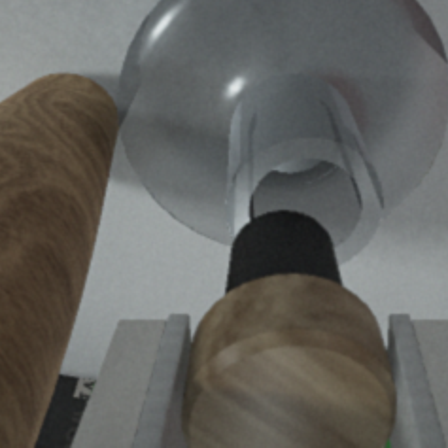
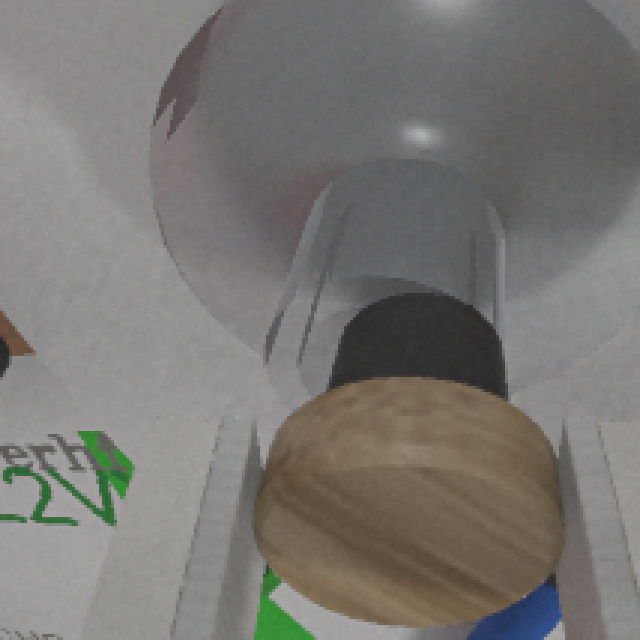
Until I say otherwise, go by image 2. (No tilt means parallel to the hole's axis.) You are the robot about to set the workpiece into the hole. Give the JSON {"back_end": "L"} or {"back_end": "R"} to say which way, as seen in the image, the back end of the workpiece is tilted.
{"back_end": "R"}

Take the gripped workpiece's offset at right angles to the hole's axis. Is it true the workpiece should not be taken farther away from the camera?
No

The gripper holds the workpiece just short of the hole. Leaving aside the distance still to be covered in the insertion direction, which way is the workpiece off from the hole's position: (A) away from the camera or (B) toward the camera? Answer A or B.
B

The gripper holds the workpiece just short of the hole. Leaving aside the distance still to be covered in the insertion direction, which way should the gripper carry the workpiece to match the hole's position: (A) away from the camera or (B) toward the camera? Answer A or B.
A

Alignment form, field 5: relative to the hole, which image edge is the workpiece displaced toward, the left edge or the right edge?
Right edge
